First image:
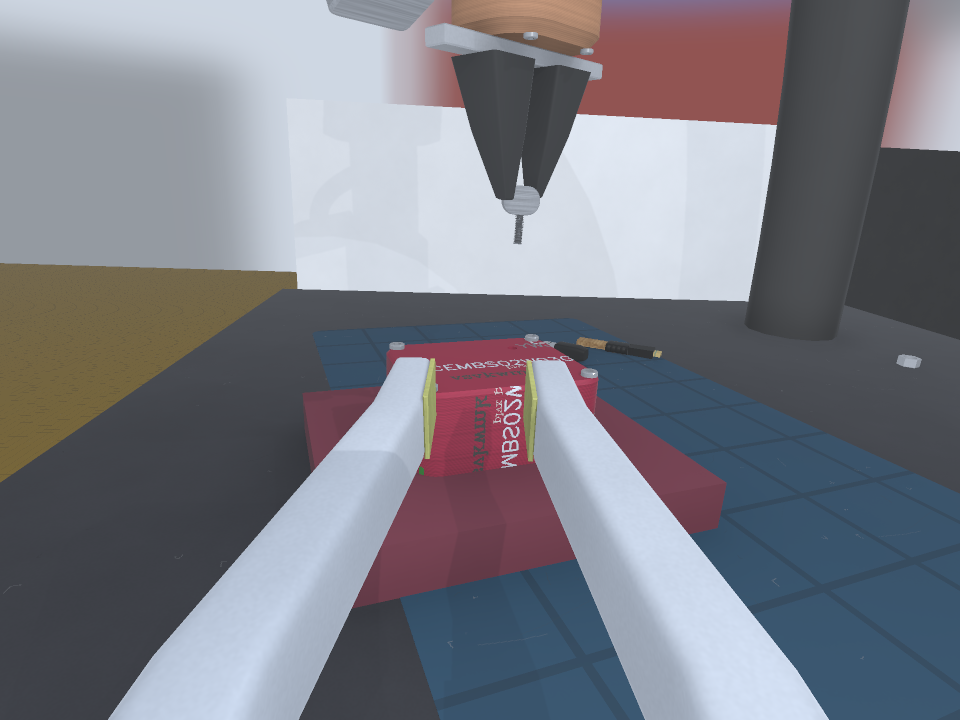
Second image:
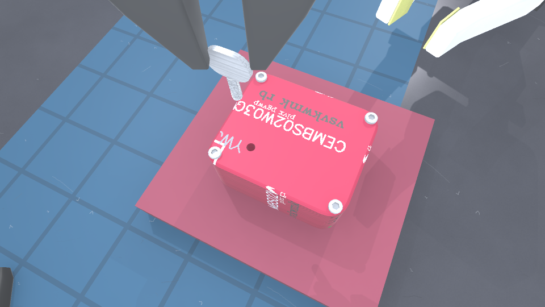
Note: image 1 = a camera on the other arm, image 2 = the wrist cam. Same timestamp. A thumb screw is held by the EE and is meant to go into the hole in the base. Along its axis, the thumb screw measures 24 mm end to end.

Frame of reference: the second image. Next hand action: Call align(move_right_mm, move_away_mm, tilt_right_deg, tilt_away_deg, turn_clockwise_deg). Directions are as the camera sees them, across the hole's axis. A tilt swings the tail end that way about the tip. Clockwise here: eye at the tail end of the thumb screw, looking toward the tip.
align(1.1, 1.0, 2, 0, 0)
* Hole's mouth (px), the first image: [512, 347]
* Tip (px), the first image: [517, 243]
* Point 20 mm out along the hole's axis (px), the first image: [514, 304]
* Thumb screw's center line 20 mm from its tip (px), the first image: [521, 195]
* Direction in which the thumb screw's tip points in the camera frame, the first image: [-0.06, 0.96, 0.28]
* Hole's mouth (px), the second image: [250, 147]
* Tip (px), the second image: [237, 96]
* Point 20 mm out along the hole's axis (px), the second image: [246, 127]
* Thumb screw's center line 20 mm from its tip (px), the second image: [227, 59]
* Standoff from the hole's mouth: 46.1 mm
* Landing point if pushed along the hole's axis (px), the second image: [249, 149]
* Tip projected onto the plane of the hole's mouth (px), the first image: [511, 347]
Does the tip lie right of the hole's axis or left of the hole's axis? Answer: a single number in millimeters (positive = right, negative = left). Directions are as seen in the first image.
-0.4
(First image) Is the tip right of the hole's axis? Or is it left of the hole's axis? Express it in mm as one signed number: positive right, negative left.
-0.4
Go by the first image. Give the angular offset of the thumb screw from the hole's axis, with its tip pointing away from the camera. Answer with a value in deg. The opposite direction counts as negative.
-1
